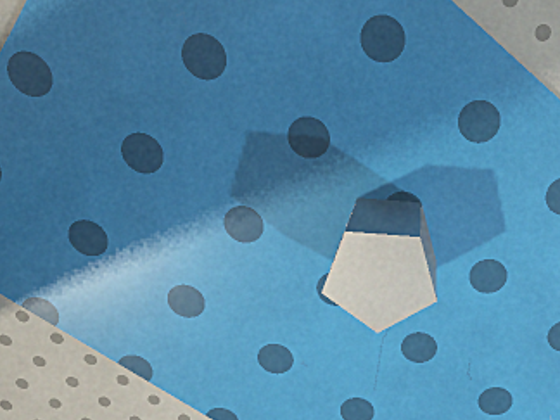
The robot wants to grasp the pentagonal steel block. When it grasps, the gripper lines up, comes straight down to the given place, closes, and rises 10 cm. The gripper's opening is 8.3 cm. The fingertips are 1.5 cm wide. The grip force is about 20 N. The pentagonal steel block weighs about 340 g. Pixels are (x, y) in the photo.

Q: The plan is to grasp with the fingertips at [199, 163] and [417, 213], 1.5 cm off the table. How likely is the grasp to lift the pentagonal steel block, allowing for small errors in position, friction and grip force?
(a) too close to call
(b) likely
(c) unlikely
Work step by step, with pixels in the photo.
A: Way in: a finger hits the pentagonal steel block at [412, 253].
Answer: c
